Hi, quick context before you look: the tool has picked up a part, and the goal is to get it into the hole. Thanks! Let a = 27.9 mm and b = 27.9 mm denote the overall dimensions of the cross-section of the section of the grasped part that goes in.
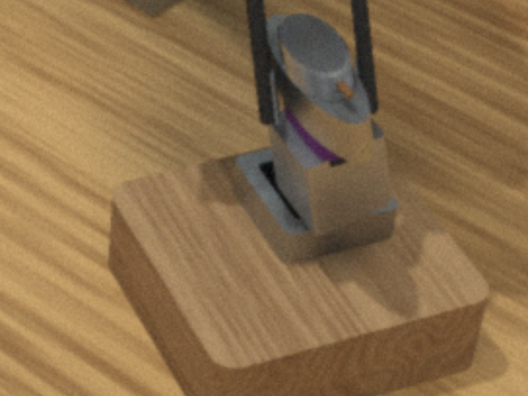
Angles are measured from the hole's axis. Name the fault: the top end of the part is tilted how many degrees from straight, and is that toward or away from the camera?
6 degrees toward the camera
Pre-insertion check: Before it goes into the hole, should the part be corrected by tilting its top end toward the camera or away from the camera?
Its top end should be tilted 6° away from the camera.
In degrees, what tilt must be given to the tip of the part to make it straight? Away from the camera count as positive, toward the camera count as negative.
-6°
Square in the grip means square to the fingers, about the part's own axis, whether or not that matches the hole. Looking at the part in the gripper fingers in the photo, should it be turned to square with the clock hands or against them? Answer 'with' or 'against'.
with
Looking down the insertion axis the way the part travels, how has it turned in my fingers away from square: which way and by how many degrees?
Counterclockwise, 26 degrees
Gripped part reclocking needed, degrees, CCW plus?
-26°
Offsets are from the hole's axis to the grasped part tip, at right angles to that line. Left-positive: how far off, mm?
-6.5 mm
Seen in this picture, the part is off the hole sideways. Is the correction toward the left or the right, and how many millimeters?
Toward the left, 6.5 mm
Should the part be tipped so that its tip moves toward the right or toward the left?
Its tip should move toward the left.
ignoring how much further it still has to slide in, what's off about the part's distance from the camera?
it's too close
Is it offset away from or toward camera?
Toward
